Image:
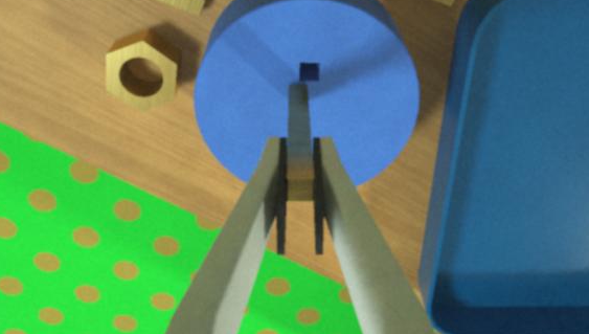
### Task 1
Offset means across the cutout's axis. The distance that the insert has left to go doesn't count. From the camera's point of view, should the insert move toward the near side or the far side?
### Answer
Toward the near side.
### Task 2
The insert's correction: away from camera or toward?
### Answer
Toward the camera.
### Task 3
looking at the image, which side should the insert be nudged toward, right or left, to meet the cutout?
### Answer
right
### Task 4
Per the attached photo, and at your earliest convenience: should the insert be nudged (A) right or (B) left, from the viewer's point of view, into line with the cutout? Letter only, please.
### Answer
A
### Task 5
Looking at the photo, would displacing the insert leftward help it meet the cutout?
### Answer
No
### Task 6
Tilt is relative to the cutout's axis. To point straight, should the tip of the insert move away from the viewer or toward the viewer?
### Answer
toward
